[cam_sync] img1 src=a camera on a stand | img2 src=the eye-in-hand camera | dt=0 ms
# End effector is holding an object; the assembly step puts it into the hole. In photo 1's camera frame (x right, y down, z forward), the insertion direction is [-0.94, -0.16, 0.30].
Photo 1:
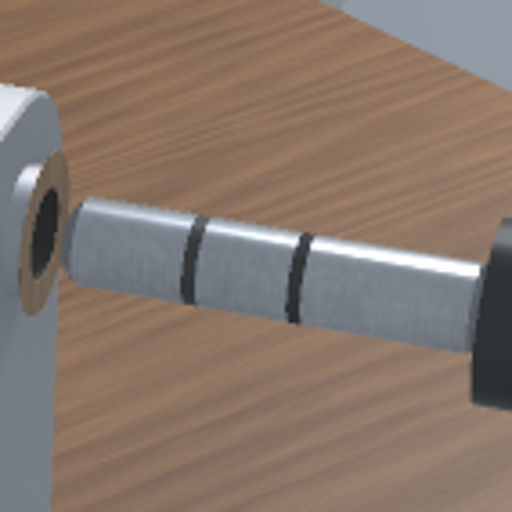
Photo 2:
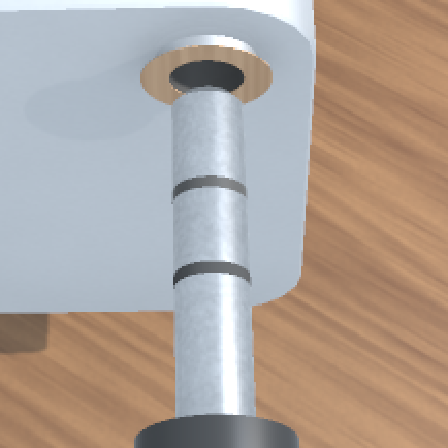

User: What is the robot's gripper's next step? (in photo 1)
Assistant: It's lined up and straight, so push it straight in.
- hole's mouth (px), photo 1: [44, 233]
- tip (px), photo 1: [70, 238]
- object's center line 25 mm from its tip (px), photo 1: [417, 298]
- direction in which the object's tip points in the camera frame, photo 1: [-0.94, -0.16, 0.30]
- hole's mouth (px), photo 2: [206, 78]
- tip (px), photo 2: [207, 98]
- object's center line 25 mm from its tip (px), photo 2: [214, 378]
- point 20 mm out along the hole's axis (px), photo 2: [212, 294]
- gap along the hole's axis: 2 mm
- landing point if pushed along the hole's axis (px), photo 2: [206, 78]
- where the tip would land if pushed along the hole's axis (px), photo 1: [44, 234]
